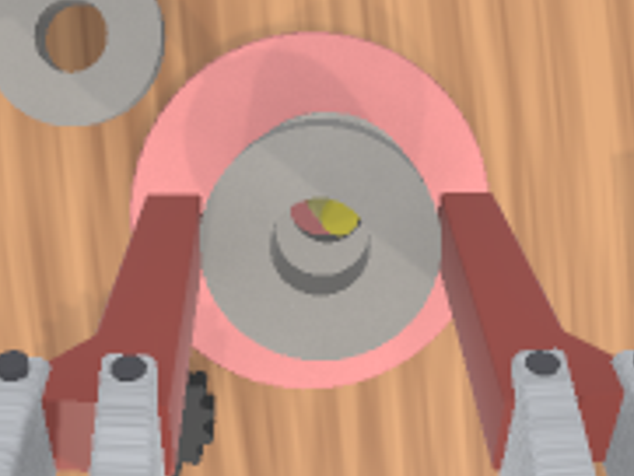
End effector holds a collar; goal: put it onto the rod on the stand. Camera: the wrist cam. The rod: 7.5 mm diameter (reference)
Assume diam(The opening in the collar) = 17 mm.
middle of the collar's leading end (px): [322, 230]
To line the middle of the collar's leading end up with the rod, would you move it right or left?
right
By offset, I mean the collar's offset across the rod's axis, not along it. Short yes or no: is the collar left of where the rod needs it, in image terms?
Yes
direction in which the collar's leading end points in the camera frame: [0.08, -0.08, 0.99]
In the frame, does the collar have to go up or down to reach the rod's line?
It has to go up in the frame.
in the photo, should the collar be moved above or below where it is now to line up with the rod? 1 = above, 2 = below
1
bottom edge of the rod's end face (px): [339, 235]
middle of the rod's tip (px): [339, 216]
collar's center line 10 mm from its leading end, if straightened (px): [327, 238]
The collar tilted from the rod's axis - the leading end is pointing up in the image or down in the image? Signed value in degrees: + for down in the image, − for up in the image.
-5
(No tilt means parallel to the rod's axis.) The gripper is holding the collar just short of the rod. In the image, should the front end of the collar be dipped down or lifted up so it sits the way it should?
down
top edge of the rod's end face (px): [339, 197]
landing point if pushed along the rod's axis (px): [315, 222]
